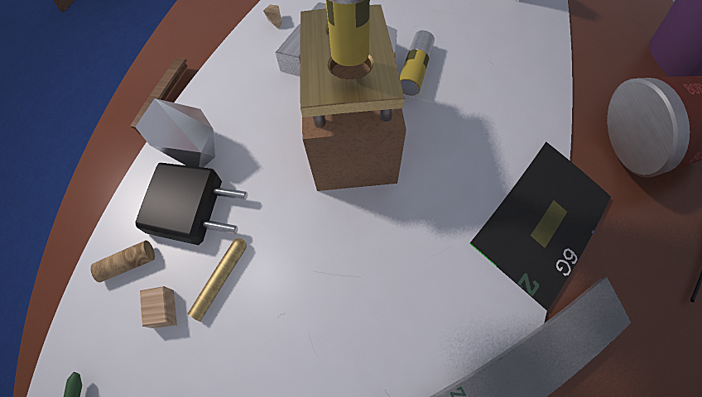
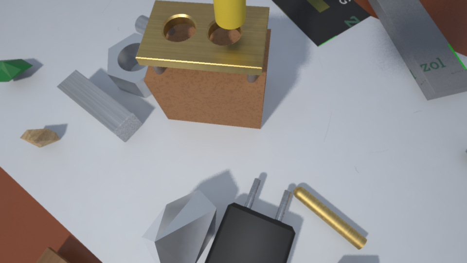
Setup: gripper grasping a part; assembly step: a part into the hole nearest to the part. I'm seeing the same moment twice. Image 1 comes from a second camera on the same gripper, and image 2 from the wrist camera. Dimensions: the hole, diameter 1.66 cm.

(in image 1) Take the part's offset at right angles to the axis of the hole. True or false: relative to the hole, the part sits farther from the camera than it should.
False
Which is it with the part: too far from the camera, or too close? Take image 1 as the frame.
Too close to the camera, 4 mm.
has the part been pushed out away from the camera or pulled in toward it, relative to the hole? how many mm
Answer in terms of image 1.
pulled in toward the camera, 4 mm
